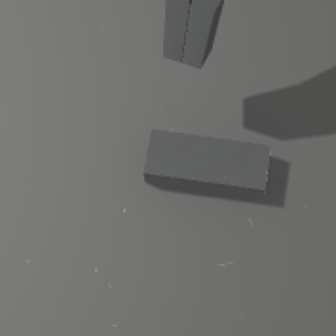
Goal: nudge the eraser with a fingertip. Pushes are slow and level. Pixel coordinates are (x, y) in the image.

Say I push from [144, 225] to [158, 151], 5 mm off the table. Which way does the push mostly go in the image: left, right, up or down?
up

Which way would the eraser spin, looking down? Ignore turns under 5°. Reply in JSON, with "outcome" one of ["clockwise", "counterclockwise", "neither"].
{"outcome": "clockwise"}
